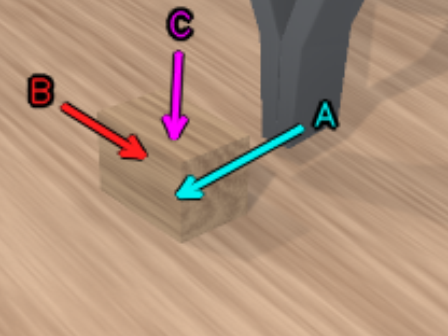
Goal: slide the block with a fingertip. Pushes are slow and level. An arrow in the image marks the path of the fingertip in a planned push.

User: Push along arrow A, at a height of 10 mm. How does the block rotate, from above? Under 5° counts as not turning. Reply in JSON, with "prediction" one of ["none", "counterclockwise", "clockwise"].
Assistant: {"prediction": "clockwise"}
